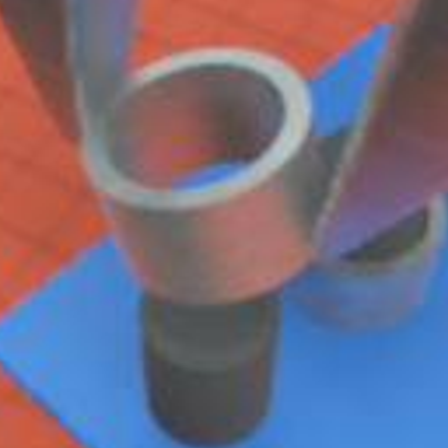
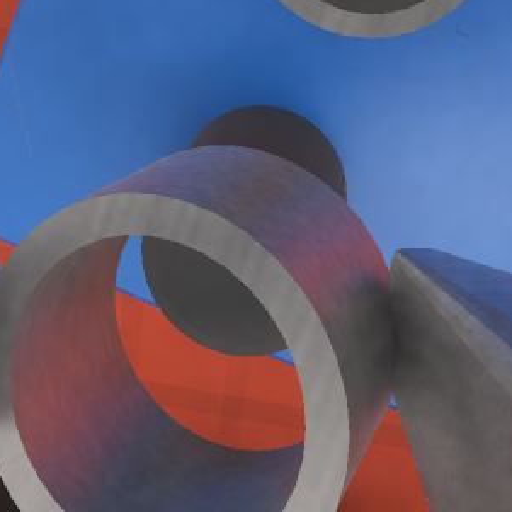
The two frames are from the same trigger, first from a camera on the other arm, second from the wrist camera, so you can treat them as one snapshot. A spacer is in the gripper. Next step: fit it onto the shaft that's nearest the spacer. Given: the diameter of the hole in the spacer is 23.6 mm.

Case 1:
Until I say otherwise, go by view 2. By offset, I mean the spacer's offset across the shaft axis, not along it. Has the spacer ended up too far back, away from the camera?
No
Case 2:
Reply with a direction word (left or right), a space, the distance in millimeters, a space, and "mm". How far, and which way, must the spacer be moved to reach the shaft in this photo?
left 1.0 mm
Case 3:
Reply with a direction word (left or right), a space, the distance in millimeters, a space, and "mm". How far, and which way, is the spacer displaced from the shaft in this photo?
right 1.0 mm
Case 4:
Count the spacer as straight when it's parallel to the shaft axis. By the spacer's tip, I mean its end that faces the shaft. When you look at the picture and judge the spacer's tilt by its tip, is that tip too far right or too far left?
The tip is too far right.
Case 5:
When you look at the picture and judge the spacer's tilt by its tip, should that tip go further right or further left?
The tip should go further left.
